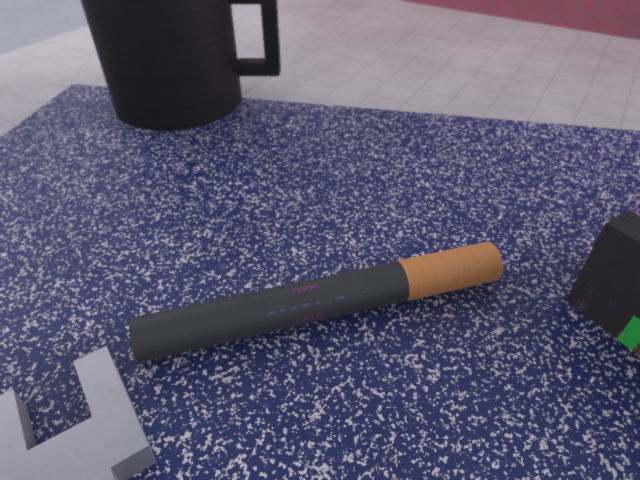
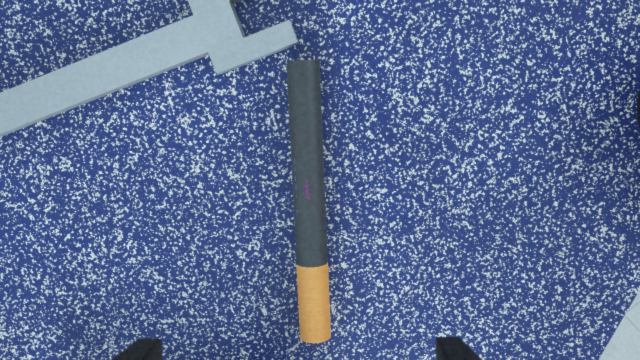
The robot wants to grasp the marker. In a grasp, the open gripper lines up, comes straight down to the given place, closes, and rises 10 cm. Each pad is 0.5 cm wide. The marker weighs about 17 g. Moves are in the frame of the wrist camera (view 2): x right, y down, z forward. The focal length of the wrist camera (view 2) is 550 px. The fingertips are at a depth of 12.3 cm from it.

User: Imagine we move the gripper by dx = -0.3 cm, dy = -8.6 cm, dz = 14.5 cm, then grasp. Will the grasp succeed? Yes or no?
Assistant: Yes

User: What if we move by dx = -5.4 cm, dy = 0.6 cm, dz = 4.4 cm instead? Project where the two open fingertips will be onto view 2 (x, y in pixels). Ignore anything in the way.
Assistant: (25, 323) and (224, 322)

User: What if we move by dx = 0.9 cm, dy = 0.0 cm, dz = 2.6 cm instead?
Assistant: (220, 319) and (447, 318)

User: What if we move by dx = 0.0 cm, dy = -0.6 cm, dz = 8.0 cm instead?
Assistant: (224, 266) and (389, 264)
